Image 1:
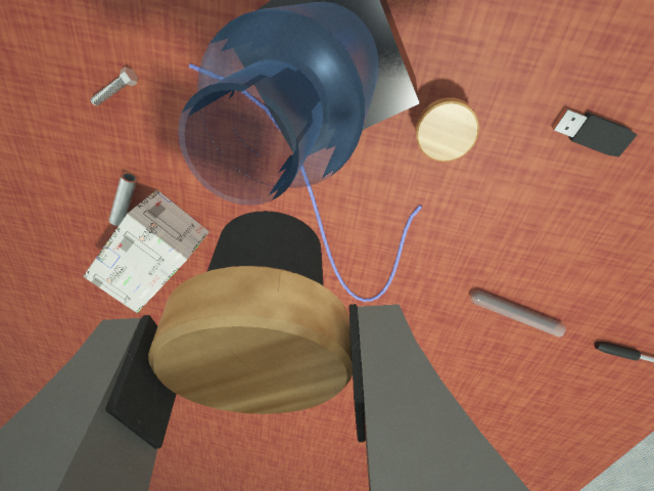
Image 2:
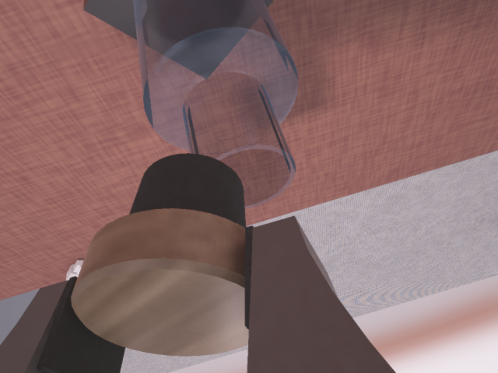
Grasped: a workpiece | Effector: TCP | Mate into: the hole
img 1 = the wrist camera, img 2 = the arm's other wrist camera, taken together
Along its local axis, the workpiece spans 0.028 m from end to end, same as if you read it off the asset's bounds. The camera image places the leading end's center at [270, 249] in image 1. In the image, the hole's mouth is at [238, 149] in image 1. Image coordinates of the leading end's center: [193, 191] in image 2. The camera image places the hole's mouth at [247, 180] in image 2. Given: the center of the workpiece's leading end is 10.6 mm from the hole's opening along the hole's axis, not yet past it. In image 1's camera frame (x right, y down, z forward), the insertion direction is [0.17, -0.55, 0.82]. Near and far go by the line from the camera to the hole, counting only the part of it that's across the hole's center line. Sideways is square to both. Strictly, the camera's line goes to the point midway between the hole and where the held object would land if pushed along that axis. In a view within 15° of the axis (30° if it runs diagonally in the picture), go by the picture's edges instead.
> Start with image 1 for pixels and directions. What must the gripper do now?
Swing the workpiece's tail end 15 deg left and 4 deg to the near side, pivoting on its leading end. Move the workpiece 18 mm left and 9 mm to the near side. Then push it straight in.
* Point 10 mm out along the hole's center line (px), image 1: [219, 167]
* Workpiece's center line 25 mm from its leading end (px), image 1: [255, 358]
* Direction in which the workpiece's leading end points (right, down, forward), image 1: [0.00, -0.71, 0.70]
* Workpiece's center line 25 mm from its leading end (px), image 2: [177, 300]
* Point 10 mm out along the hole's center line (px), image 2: [256, 211]
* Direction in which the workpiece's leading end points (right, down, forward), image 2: [0.00, -0.71, 0.70]
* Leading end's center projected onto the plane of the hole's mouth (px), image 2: [186, 155]
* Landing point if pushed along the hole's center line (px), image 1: [283, 224]
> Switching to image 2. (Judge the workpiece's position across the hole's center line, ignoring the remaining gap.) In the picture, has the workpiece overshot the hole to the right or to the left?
It has overshot to the left.
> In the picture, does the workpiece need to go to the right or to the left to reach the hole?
It needs to go to the right.
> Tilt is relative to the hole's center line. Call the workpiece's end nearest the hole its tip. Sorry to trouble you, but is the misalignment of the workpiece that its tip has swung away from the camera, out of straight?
Yes
